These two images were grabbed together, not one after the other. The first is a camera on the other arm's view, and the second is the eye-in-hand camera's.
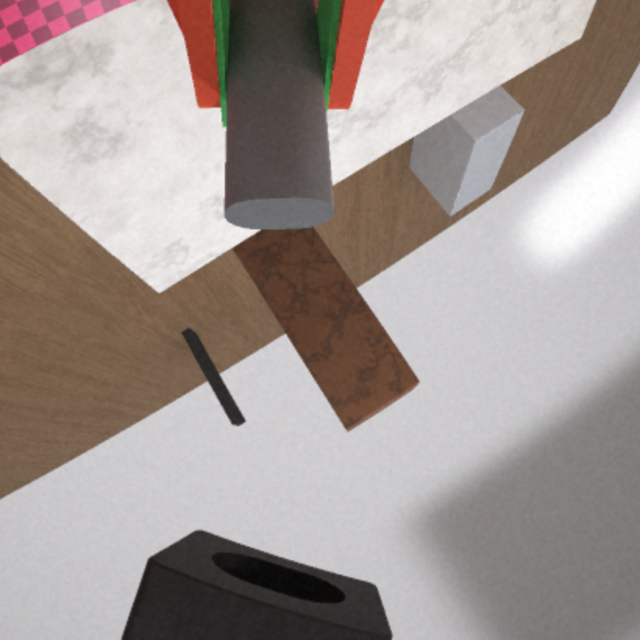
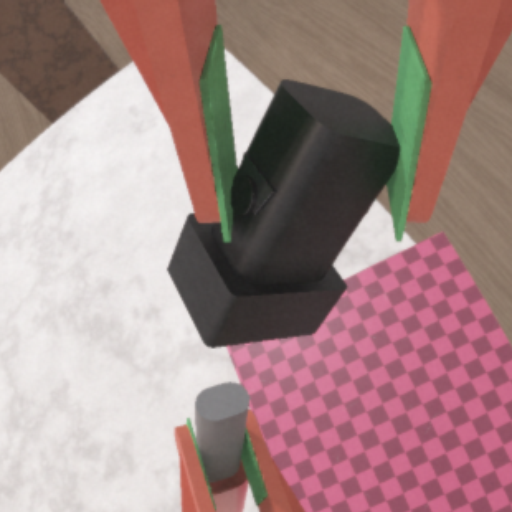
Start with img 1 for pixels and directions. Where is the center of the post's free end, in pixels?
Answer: (279, 214)
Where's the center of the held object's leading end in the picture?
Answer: (278, 577)
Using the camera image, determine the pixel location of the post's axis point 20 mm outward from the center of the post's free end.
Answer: (281, 372)
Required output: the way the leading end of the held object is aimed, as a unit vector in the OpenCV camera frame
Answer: [0.31, -0.91, 0.27]
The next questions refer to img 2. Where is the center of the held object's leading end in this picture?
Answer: (242, 300)
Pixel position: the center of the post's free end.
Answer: (222, 400)
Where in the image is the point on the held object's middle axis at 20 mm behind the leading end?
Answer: (288, 216)
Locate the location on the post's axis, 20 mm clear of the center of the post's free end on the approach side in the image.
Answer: (226, 355)
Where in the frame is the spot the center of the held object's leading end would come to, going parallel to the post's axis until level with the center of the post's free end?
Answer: (230, 415)
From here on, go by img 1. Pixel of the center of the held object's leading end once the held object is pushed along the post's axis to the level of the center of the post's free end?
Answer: (275, 199)
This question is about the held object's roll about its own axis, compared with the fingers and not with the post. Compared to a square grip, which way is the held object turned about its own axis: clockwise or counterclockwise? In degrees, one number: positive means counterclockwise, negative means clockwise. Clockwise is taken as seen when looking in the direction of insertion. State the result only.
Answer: 31
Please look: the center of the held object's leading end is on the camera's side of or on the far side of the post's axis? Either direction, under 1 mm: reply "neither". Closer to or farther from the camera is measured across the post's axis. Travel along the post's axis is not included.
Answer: camera's side
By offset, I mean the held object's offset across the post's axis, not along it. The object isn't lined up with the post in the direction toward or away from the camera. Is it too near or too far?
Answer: Too near
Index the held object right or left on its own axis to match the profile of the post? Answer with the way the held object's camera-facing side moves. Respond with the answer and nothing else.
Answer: right
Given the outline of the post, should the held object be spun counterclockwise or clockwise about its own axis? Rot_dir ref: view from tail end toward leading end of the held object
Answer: clockwise
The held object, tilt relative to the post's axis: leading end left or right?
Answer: right
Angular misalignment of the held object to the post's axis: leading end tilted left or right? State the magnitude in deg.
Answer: 18 degrees right
